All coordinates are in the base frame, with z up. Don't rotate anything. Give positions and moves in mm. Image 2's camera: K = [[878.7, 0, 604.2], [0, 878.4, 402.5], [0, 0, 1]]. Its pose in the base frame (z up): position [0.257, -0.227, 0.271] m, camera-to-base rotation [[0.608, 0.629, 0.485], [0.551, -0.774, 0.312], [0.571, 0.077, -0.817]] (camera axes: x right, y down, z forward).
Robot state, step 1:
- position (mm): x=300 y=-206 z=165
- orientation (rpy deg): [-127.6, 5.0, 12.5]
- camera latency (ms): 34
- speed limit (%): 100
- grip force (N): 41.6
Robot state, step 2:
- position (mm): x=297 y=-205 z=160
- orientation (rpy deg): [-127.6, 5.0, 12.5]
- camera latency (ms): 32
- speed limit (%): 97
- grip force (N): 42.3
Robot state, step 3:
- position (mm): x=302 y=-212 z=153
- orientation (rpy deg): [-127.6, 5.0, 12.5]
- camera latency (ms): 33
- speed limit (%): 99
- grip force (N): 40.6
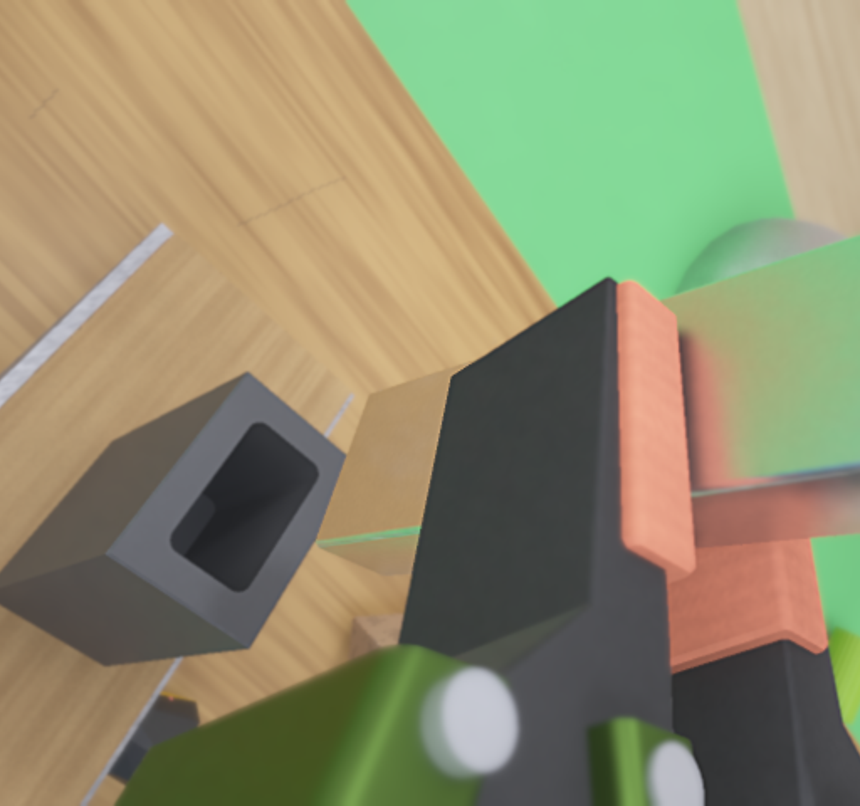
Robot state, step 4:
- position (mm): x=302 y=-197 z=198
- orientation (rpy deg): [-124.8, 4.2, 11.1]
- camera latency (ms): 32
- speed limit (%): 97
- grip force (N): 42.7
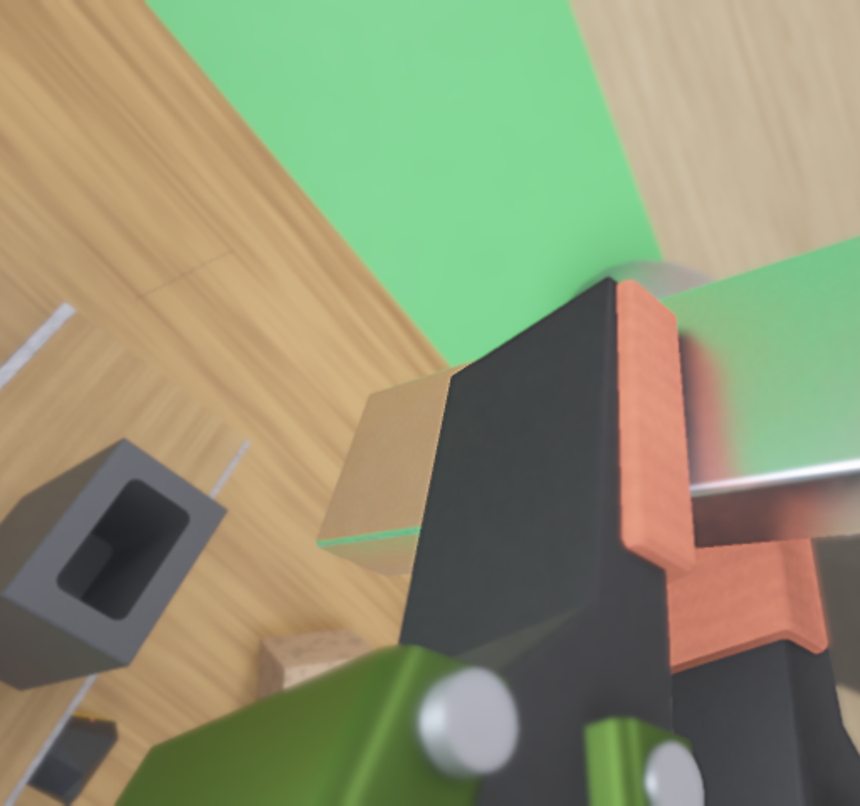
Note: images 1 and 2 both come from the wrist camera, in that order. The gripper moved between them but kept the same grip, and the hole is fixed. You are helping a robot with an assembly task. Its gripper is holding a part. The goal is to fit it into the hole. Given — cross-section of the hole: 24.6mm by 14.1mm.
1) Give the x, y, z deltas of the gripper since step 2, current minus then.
x=5 y=8 z=38

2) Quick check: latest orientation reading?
[-124.8, 4.2, 11.1]

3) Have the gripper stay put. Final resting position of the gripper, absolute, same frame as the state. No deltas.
x=302 y=-197 z=198
